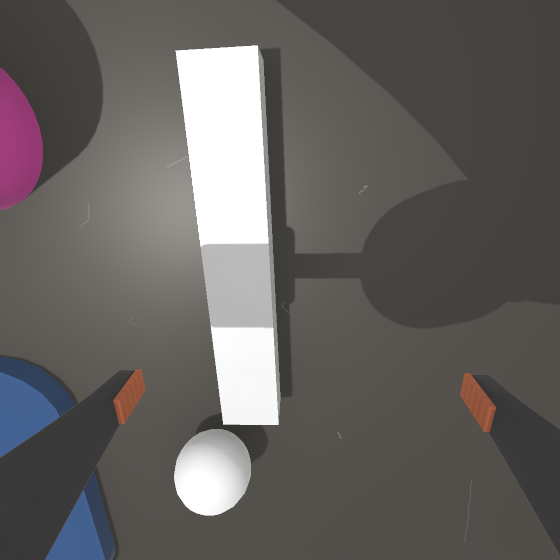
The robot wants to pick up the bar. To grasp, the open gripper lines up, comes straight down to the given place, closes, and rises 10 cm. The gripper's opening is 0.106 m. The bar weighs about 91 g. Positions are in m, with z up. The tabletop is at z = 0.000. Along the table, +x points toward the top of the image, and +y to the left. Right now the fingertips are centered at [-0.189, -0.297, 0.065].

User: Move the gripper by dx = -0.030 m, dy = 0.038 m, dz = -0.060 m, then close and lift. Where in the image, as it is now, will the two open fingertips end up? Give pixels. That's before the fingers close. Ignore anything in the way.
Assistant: [128, 353] and [325, 355]

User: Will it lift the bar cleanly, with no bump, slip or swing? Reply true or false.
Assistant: true

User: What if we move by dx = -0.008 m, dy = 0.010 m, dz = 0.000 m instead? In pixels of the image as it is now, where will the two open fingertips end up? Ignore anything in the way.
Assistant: [118, 397] and [425, 403]

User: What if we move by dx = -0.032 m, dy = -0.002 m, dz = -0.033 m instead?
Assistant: [188, 390] and [420, 394]
